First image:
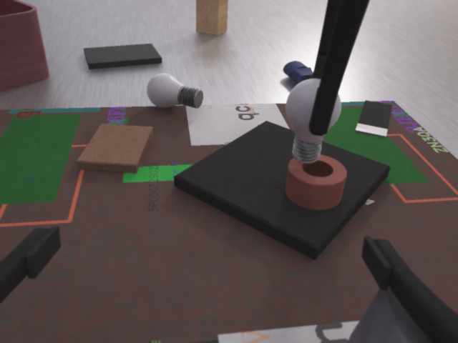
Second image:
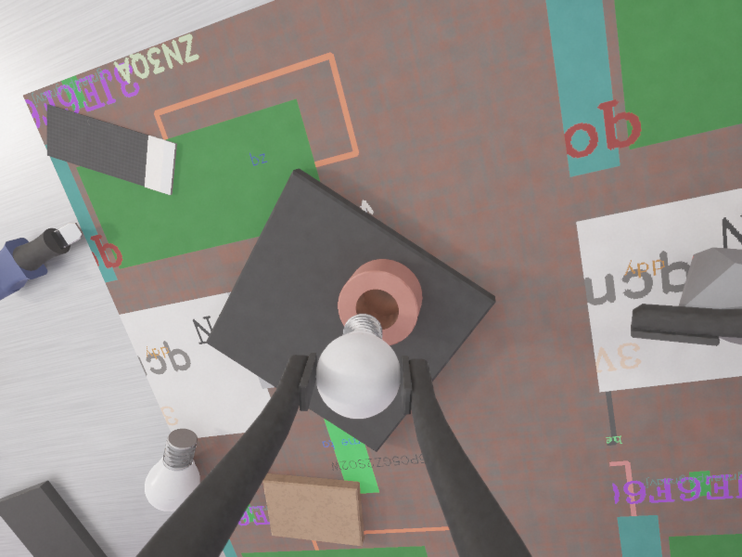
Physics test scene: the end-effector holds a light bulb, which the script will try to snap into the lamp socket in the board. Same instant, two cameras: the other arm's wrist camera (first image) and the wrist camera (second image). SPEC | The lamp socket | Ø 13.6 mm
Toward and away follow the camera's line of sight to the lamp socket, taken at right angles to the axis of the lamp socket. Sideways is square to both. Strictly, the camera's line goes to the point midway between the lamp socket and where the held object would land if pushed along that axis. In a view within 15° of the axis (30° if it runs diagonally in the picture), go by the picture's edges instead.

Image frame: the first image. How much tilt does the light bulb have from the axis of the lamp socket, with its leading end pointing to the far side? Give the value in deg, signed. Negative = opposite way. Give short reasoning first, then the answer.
Leading end at (305, 155)
30 mm back along its center line: (314, 96)
If it were straight, that would be at (316, 90)
The difference has a component of 5.2 px to the near side
At about 0.99 px/mm, that's 5.2 / 0.99 = 5.3 mm
Its rear end leans asin(5.3 / 30) = 10° that way, so its leading end points to the far side
Answer: 10
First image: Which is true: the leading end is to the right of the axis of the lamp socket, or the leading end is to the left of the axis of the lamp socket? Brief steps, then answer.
Leading end at (305, 155), lamp socket at (317, 168)
Gap along the axis ≈ 4.0 mm
Pushed straight in, it lands at (304, 162)
Its miss has a component of 13.6 px left
Scale that way ≈ 2.33 px/mm
Offset = 13.6 / 2.33 = 5.8 mm
Answer: left
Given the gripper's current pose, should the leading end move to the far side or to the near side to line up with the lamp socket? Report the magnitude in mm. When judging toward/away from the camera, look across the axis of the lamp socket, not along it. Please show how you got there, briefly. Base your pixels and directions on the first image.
The first image: leading end at (305, 155), lamp socket at (317, 168)
The second image: leading end at (363, 330), lamp socket at (377, 309)
Let g be the gap along the axis, d the offset away from the first image's camera, and s the offset to the right in the first image
s ≈ -5.9 mm
In the first image it looks 4.8 mm out along the axis: 0.85 g + 0.53 d + 0.01 s = 4.8
In the second image it looks -0.9 mm across the axis (right is positive): -0.95 d - 0.3 s = -0.9
Solving: g = 4.0 mm, d = 2.8 mm
Answer: 2.8 mm to the near side
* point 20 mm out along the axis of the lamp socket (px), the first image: (325, 127)
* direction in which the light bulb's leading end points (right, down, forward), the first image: [0.01, 0.73, 0.68]
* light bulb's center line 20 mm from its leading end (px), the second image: (359, 363)
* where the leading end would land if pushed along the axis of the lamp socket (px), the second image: (366, 325)
